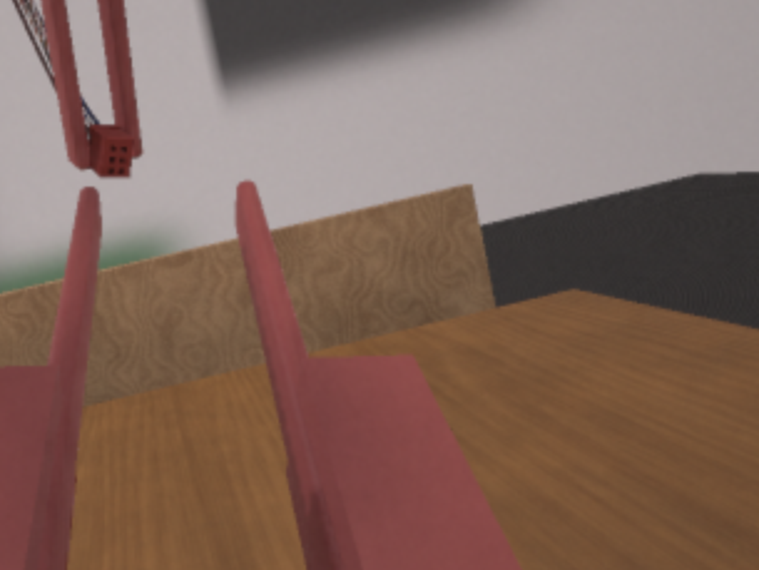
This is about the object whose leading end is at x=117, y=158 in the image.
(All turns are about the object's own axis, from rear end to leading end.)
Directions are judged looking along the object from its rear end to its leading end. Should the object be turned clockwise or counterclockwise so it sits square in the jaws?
clockwise
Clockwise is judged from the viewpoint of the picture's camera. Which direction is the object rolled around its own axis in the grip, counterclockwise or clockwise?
clockwise
